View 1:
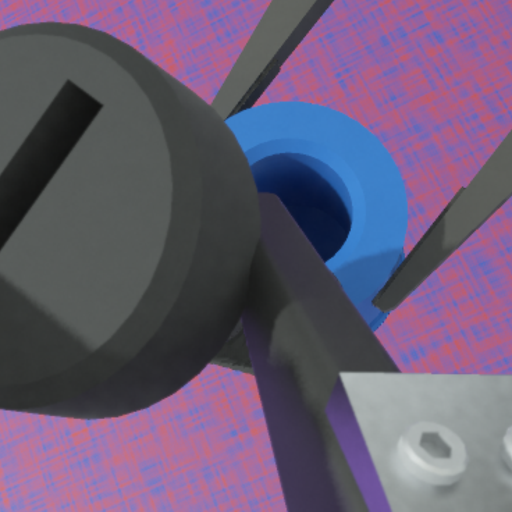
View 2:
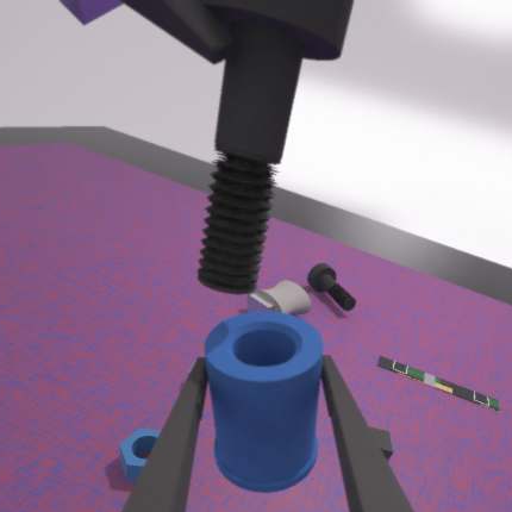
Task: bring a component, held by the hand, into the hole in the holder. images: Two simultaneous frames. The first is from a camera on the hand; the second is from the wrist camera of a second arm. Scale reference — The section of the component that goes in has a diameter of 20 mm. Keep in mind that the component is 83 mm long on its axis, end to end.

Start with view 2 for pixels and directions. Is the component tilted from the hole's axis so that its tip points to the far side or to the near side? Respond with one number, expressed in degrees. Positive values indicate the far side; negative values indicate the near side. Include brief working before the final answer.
If it were straight, the component would be seen about 63° from end-on
It's seen about 71° from end-on
Its rear end leans 71 - 63 = 8° to the far side, so its tip points to the near side
Answer: -8

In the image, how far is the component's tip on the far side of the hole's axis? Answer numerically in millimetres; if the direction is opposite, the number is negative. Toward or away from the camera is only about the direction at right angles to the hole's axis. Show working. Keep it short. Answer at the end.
Tip at [226, 283], hole at [264, 342]
Gap along the axis ≈ 13.0 mm
Pushed straight in, it lands at [229, 317]
Its miss has a component of 26.3 px to the far side
Scale that way ≈ 1.69 px/mm
Offset = 26.3 / 1.69 = 15.6 mm
Answer: 15.6

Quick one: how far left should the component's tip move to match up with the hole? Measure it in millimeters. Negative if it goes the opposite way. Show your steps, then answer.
Tip at [226, 283], hole at [264, 342]
Gap along the axis ≈ 13.0 mm
Pushed straight in, it lands at [229, 317]
Its miss has a component of 33.2 px left
Scale that way ≈ 3.03 px/mm
Offset = 33.2 / 3.03 = 11.0 mm
Answer: -11.0

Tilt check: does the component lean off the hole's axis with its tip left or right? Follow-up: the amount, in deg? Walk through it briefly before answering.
Tip at [226, 283]
50 mm back along its center line: [256, 107]
If it were straight, that would be at [212, 102]
The difference has a component of 43.5 px right
At about 3.88 px/mm, that's 43.5 / 3.88 = 11.2 mm
Its rear end leans asin(11.2 / 50) = 13° that way, so its tip points left
Answer: 13 deg left
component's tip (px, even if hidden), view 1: [287, 315]
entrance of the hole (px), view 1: [288, 209]
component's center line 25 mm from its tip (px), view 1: [227, 291]
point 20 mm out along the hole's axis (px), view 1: [282, 182]
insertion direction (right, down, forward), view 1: [0.28, 0.29, 0.92]
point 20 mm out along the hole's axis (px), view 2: [263, 285]
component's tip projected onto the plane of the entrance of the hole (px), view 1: [290, 324]
